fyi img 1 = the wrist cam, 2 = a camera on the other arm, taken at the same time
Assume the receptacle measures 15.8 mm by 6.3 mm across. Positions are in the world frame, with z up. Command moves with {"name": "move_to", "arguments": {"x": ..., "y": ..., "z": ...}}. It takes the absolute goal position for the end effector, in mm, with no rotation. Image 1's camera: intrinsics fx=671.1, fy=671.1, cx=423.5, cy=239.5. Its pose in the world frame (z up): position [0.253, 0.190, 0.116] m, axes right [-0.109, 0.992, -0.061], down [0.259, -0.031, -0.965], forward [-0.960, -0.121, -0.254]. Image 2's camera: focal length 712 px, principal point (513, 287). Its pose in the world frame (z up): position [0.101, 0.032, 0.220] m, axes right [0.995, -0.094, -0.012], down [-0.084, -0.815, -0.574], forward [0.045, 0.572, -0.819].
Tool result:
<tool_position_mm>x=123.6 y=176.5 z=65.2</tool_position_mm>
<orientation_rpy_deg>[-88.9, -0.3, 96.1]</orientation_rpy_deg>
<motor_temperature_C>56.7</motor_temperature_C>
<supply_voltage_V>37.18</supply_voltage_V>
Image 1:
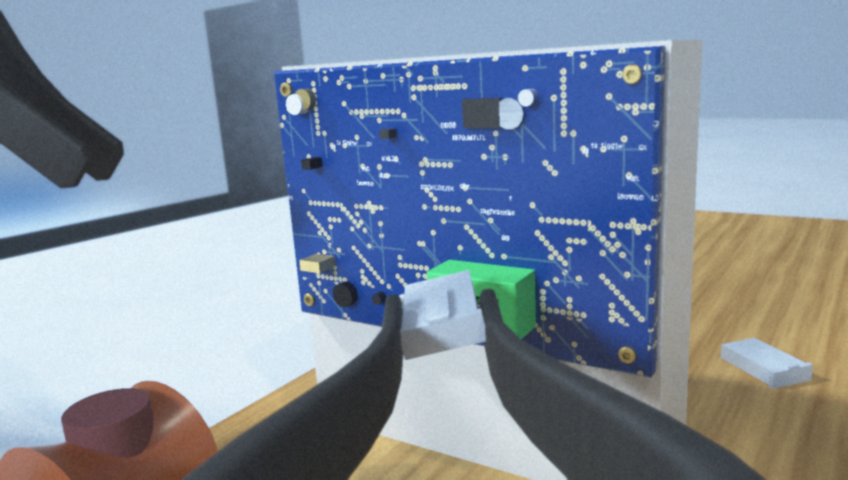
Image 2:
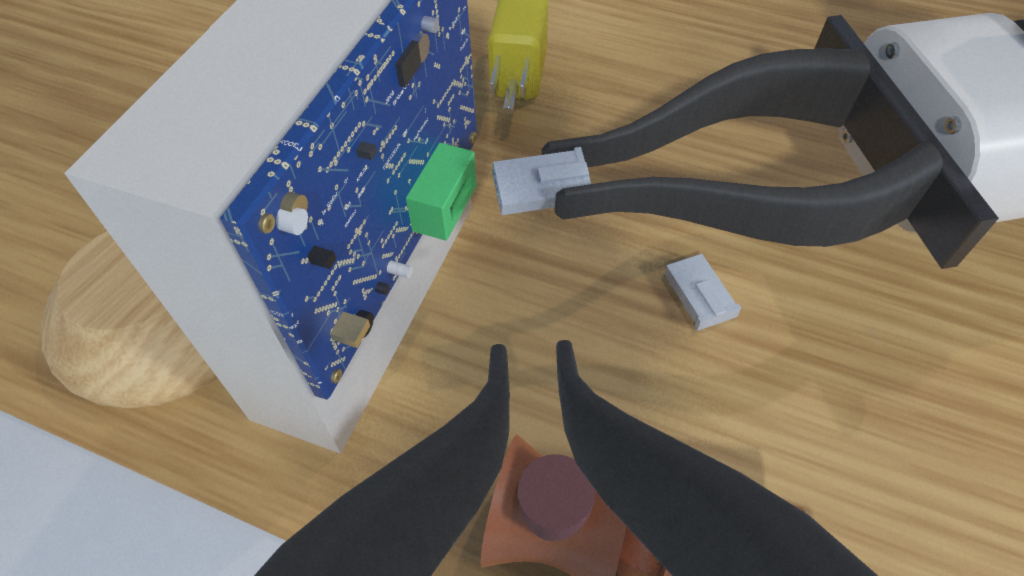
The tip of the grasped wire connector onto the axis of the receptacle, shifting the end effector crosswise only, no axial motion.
{"name": "move_to", "arguments": {"x": 123.9, "y": 177.2, "z": 56.4}}
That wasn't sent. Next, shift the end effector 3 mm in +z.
{"name": "move_to", "arguments": {"x": 123.6, "y": 176.5, "z": 68.2}}
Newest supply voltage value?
37.18 V
